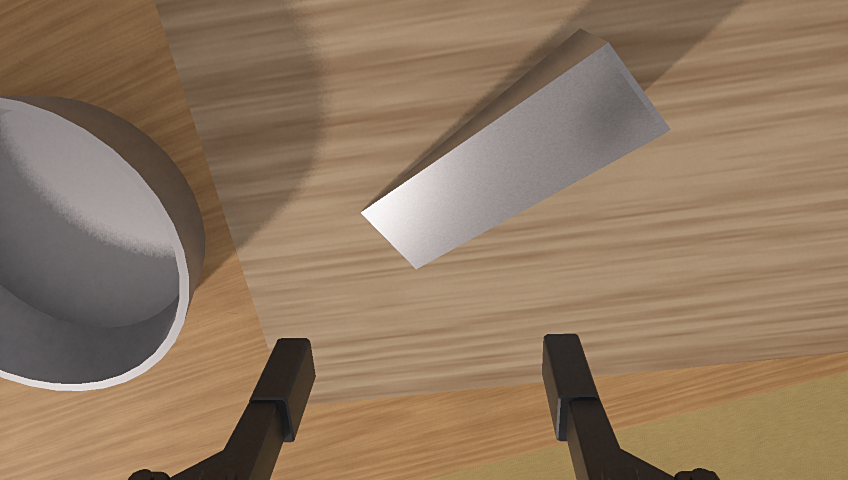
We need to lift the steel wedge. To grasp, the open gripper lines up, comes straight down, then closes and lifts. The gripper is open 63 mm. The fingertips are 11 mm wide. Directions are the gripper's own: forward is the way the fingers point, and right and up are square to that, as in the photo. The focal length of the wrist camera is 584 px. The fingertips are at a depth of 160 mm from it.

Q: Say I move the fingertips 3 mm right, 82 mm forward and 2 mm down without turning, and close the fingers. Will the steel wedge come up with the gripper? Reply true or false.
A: false
